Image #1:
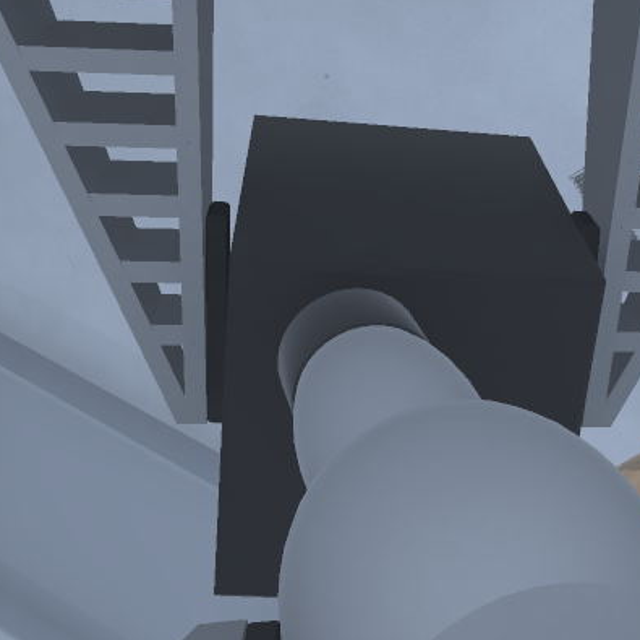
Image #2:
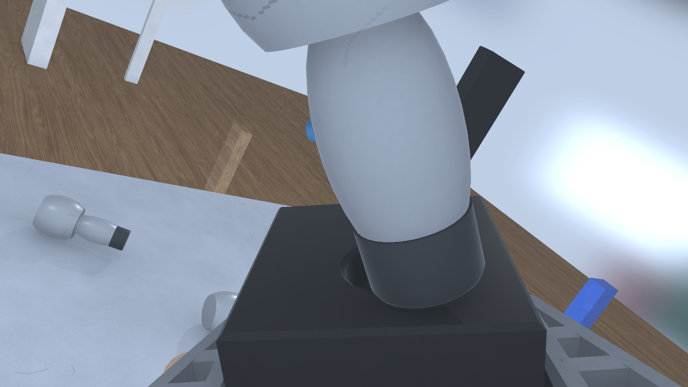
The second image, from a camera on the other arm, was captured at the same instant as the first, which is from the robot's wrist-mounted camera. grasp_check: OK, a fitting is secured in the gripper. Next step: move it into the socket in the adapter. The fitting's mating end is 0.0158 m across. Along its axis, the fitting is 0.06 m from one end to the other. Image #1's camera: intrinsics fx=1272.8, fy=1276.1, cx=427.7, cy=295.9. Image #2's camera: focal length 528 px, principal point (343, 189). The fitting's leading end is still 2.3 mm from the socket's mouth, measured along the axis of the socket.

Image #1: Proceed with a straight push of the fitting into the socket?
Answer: No. Swing the fitting's rear end 10.9° to the left, pivoting on its leading end. Shift the fitting 3 mm to the right and 8 mm away from the viewer. Then push it straight in.
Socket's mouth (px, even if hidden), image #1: (378, 411)
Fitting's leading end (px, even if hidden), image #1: (349, 354)
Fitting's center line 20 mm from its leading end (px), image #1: (394, 442)
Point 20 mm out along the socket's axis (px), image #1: (387, 510)
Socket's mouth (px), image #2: (397, 262)
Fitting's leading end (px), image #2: (427, 274)
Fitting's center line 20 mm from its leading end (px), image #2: (391, 138)
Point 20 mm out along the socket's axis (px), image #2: (389, 135)
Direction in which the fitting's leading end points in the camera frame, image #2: [0.27, 0.90, 0.35]
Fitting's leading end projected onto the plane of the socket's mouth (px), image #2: (427, 289)
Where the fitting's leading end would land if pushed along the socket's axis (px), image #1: (348, 344)
